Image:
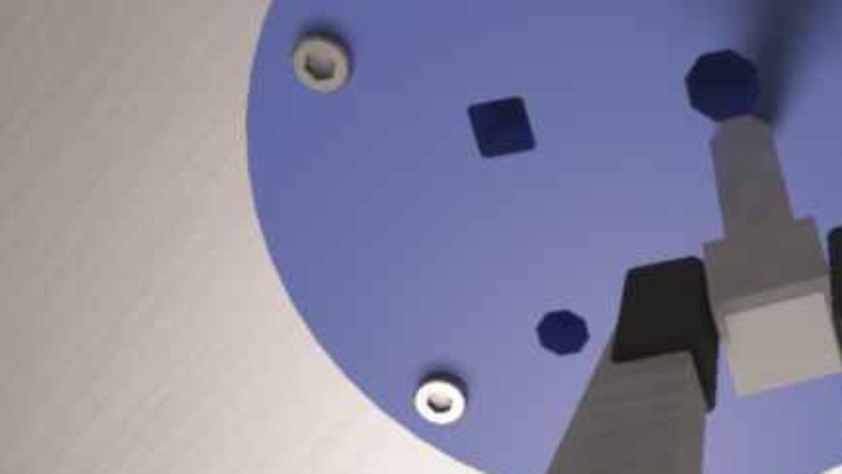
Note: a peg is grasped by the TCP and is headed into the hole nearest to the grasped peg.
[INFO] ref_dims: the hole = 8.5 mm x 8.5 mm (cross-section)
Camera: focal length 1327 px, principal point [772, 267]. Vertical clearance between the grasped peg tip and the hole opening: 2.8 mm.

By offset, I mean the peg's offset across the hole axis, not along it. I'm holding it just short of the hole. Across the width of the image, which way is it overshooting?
To the right.

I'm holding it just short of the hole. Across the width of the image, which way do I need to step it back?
To the left.

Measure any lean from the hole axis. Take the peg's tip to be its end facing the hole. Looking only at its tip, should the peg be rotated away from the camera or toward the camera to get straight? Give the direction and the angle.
Away from the camera, 7°

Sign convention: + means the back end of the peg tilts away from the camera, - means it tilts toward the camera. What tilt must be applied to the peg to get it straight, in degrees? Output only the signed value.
-7

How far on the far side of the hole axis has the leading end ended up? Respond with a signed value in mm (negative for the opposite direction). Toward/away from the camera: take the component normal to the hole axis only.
6.2

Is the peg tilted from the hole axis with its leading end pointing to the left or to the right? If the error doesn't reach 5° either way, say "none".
Left

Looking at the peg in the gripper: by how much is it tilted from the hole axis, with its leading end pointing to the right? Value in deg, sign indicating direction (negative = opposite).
-6
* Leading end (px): [743, 145]
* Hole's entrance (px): [722, 86]
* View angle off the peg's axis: 28°
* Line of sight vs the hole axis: 18°
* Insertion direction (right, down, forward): [-0.02, -0.44, 0.90]
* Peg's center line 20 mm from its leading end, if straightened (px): [742, 215]
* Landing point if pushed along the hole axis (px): [743, 136]
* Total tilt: 9°
